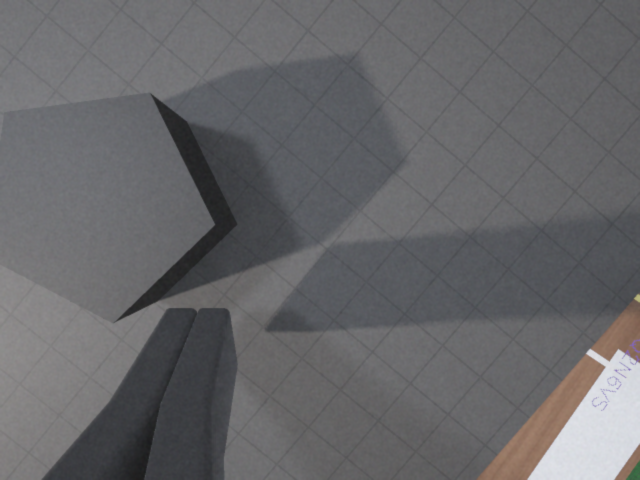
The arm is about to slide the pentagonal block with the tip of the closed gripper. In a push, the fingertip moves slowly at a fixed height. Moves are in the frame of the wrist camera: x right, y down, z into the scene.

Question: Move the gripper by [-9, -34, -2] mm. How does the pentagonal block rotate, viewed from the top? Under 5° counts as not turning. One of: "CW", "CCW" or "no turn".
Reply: CCW
